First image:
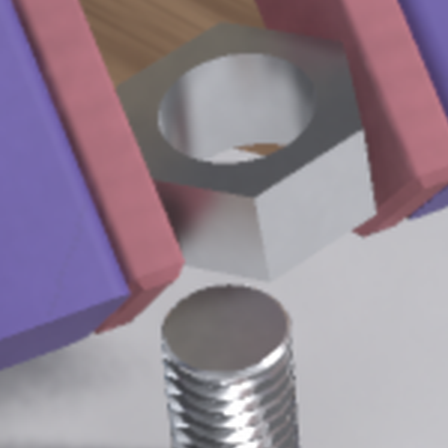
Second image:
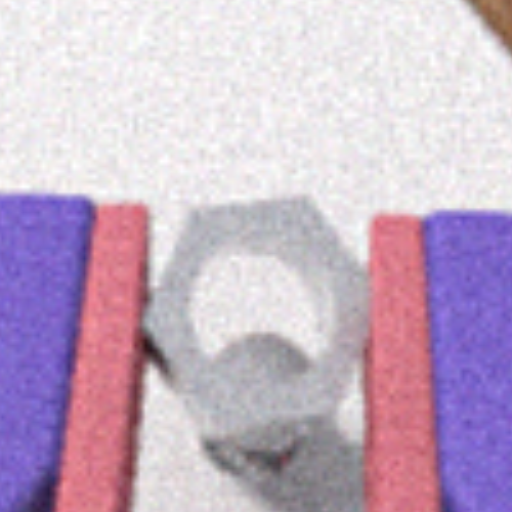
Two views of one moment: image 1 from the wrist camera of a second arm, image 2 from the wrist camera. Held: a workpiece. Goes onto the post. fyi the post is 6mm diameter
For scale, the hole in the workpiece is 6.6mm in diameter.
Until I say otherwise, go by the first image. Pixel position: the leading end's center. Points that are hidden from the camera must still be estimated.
(254, 196)
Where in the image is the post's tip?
(225, 327)
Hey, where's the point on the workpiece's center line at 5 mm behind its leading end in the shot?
(237, 109)
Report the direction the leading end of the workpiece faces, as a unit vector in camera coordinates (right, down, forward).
[0.18, 0.66, 0.73]
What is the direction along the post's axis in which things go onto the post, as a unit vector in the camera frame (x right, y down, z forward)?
[0.10, 0.67, 0.74]
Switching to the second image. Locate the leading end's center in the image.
(249, 325)
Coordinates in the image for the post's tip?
(261, 389)
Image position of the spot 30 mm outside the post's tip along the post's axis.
(309, 259)
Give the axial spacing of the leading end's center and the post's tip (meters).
0.0086
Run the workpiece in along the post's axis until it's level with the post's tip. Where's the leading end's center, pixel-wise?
(239, 357)
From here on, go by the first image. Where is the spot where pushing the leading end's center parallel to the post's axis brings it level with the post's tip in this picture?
(264, 339)
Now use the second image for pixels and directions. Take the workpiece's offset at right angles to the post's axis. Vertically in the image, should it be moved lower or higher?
Lower
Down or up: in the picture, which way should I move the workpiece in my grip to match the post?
down
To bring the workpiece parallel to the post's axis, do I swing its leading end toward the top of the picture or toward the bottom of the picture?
Down
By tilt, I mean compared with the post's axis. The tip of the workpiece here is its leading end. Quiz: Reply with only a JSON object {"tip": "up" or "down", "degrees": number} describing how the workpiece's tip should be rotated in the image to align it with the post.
{"tip": "down", "degrees": 2.4}
